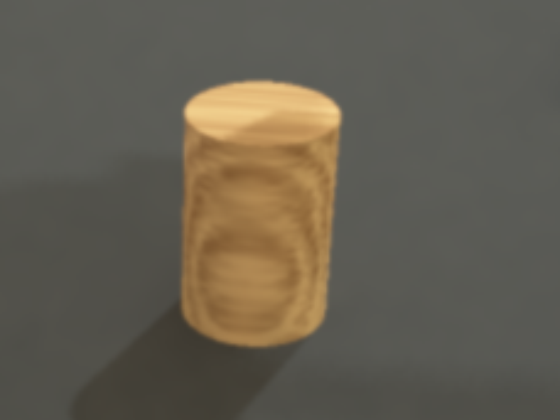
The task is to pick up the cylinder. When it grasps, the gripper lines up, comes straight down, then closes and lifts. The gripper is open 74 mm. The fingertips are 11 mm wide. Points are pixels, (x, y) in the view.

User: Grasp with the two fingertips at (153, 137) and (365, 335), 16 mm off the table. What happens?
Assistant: It's held firmly, and lifts cleanly.
